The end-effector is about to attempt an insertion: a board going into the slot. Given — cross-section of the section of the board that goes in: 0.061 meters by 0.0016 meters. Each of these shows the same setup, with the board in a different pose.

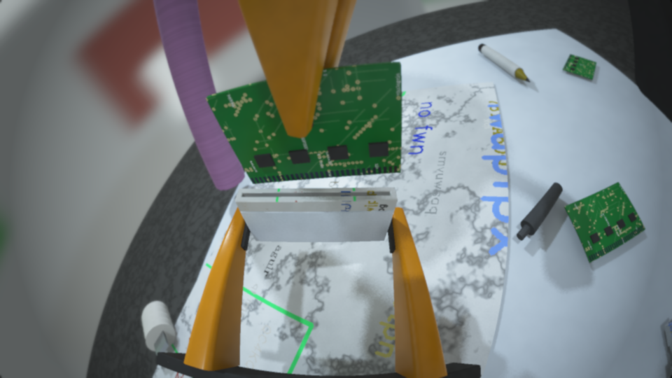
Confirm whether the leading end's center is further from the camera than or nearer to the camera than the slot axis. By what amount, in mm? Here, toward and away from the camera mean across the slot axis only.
3.9 mm further
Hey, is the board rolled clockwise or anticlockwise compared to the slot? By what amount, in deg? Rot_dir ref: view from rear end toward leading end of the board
4 degrees clockwise
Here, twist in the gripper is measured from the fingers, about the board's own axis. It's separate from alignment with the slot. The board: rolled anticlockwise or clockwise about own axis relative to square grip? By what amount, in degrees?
16 degrees anticlockwise
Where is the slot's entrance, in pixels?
(314, 194)
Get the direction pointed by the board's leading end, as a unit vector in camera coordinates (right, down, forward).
[0.16, 0.65, 0.75]

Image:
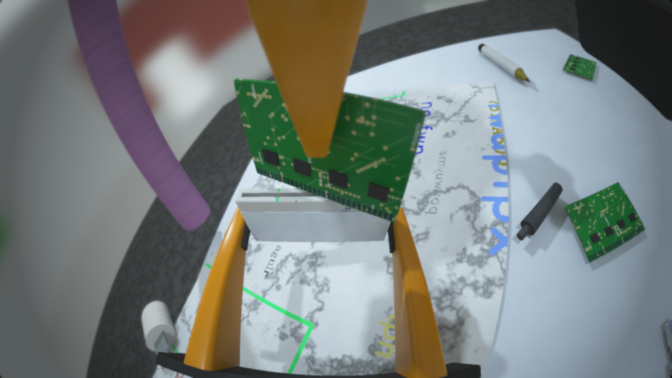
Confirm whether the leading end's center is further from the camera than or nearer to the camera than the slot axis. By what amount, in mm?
2.7 mm nearer
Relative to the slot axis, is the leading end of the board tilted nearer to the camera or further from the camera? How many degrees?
2 degrees nearer
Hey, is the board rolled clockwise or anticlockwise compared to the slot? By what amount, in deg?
26 degrees clockwise
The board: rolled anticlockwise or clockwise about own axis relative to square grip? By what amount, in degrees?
26 degrees clockwise
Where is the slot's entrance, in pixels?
(314, 194)
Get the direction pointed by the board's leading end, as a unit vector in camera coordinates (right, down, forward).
[0.00, 0.69, 0.72]

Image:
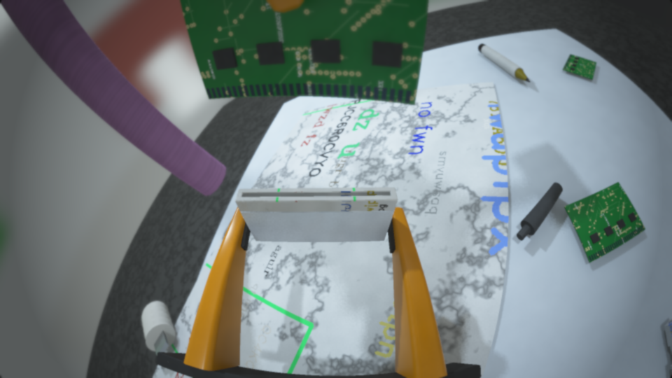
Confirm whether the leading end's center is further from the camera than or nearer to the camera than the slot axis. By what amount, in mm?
2.1 mm nearer
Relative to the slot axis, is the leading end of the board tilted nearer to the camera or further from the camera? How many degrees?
0 degrees
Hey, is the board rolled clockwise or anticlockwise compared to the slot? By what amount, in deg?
12 degrees clockwise
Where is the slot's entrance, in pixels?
(314, 194)
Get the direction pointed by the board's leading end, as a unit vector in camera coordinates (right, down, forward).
[0.04, 0.65, 0.76]

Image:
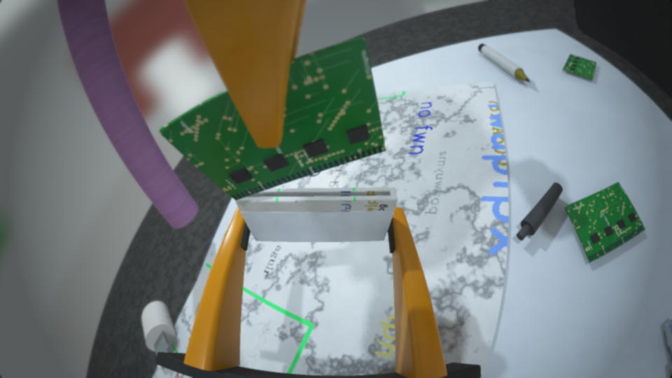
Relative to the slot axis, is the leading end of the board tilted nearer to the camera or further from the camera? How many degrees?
8 degrees further
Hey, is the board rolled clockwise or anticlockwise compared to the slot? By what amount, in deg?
9 degrees anticlockwise
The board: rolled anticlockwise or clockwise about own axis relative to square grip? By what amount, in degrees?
7 degrees anticlockwise
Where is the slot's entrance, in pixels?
(314, 194)
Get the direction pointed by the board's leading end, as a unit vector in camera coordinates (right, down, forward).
[0.26, 0.49, 0.83]
